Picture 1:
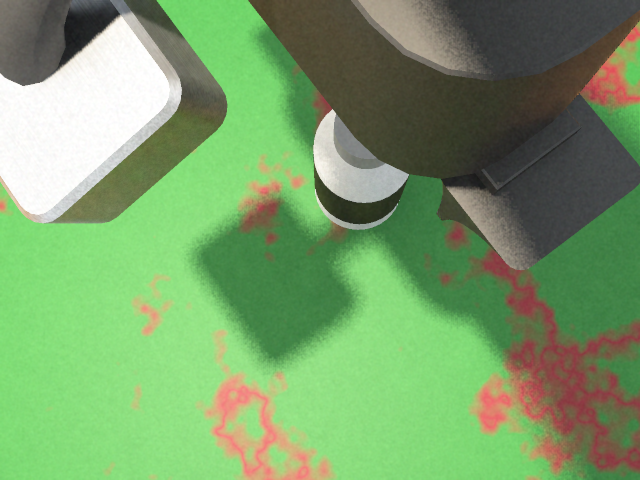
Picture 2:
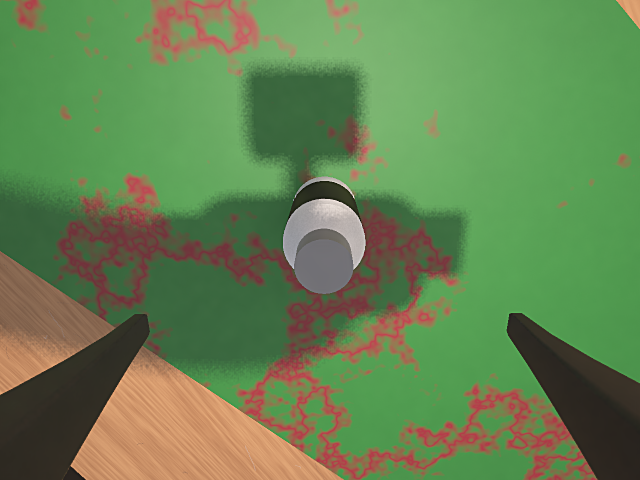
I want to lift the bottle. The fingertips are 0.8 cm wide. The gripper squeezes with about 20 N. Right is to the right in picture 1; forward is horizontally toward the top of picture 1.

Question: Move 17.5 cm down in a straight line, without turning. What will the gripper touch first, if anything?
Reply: The bottle
